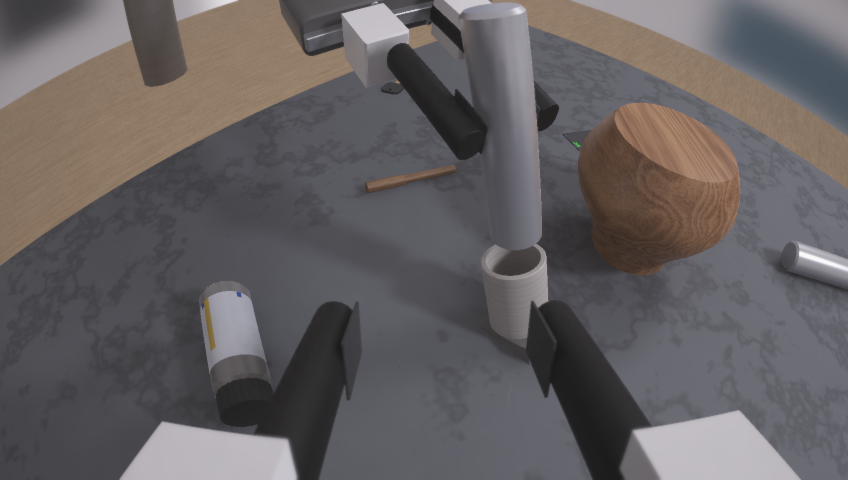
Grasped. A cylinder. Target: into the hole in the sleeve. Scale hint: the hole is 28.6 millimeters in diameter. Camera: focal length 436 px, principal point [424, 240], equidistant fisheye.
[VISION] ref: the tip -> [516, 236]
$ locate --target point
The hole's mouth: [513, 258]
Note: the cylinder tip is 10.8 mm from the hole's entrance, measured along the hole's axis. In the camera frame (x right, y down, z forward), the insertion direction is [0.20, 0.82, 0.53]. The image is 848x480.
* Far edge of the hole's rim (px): [511, 242]
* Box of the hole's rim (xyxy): [485, 242, 540, 275]
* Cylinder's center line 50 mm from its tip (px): [508, 147]
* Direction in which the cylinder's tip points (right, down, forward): [0.19, 0.77, 0.61]
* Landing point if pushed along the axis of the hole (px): [518, 253]
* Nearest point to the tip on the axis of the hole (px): [511, 240]
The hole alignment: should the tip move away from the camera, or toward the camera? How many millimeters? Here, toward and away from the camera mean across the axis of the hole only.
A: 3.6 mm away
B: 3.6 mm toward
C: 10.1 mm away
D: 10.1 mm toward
B
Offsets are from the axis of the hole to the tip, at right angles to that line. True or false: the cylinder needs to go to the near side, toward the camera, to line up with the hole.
True
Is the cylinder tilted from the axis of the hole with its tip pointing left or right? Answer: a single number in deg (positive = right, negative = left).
-1.4
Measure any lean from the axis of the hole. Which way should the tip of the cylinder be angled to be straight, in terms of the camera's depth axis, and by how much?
Toward the camera, 5.4°
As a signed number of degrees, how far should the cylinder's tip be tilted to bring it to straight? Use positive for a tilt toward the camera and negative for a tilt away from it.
+5.4°
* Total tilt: 5.6°
